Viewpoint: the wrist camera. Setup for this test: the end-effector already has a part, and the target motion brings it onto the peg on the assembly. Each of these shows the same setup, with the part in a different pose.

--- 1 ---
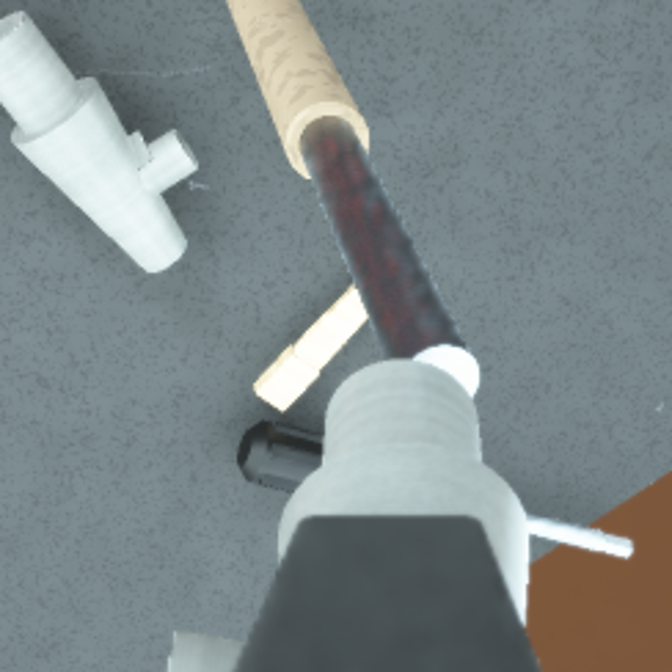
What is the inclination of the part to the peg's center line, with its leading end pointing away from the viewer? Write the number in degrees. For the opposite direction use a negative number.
4
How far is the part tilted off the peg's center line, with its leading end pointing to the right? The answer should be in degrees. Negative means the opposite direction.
11
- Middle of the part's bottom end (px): (401, 423)
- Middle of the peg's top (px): (439, 381)
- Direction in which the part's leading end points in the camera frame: [-0.01, -0.55, 0.84]

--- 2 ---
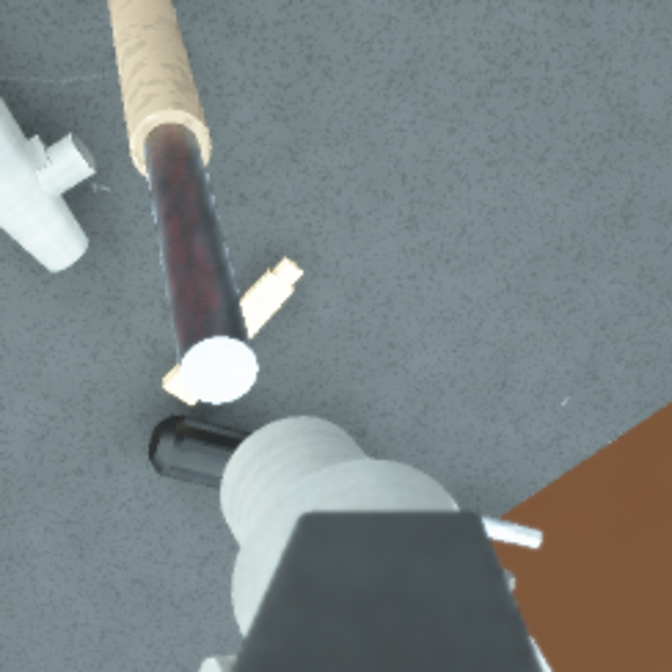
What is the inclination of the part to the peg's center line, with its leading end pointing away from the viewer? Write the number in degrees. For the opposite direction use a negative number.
9
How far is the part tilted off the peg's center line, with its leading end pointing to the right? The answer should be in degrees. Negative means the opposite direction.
-9
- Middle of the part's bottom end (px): (293, 485)
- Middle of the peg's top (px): (218, 370)
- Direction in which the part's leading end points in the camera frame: [-0.35, -0.36, 0.87]

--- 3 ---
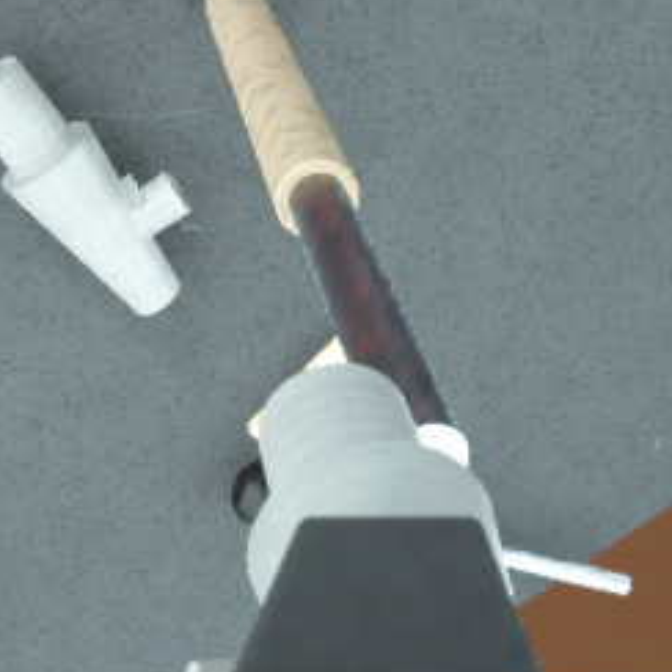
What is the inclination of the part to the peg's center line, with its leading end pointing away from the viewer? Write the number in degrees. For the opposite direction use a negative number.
0
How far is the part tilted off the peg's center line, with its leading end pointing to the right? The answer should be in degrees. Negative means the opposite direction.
0
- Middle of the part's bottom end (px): (333, 427)
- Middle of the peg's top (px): (428, 460)
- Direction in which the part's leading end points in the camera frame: [-0.22, -0.53, 0.82]

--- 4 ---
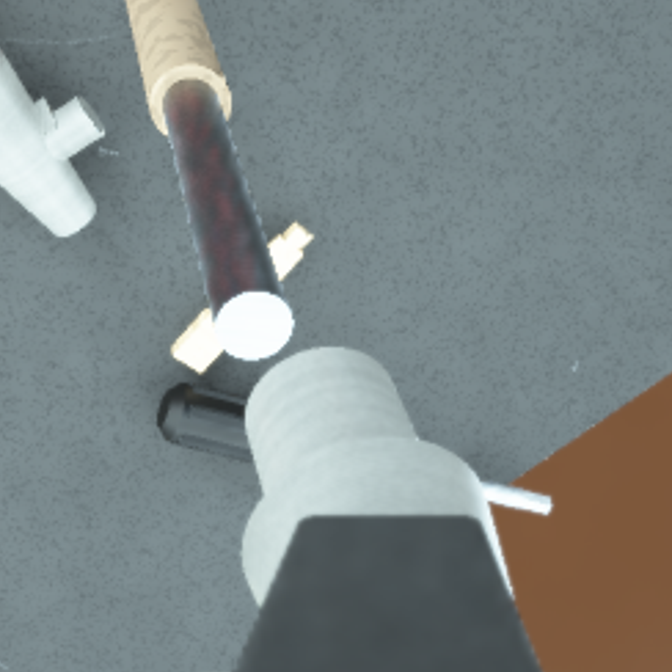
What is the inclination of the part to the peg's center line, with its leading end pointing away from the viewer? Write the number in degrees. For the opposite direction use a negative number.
-3
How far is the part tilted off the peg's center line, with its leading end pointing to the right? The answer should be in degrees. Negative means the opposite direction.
-1
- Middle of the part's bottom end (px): (320, 409)
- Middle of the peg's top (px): (254, 326)
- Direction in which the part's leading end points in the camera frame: [-0.25, -0.58, 0.77]

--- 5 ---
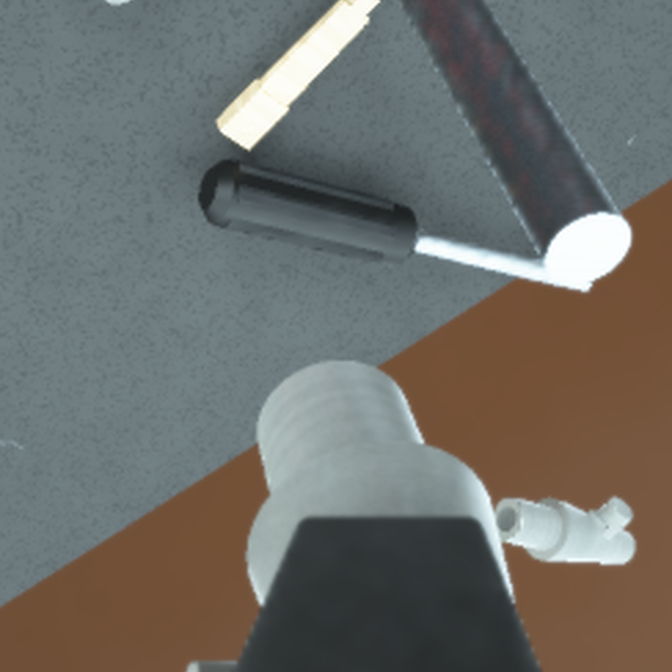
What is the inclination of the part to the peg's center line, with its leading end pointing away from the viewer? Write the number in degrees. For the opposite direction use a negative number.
16
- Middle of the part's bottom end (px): (332, 424)
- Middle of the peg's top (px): (588, 249)
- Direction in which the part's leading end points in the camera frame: [-0.22, -0.54, 0.82]

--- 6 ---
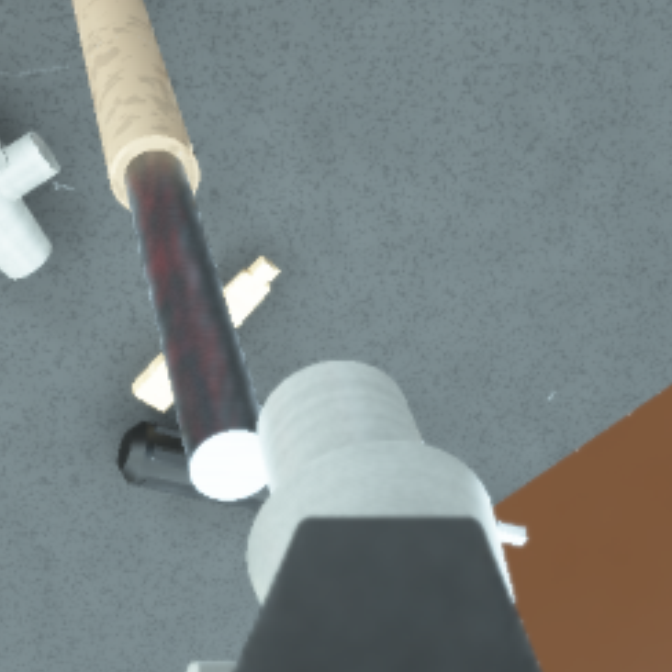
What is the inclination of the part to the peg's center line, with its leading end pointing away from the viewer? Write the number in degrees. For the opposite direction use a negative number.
3
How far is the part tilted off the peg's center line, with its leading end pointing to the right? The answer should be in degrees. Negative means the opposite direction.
2
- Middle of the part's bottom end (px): (332, 424)
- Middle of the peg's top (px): (233, 465)
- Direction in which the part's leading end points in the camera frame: [-0.22, -0.54, 0.82]
